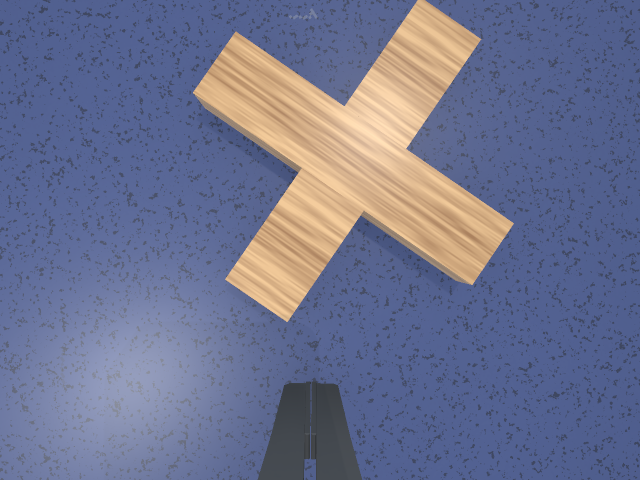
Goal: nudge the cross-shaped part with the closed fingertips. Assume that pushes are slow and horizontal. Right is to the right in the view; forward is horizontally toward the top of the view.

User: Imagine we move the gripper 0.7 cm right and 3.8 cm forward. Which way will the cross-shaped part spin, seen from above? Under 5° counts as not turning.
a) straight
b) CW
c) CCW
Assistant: b
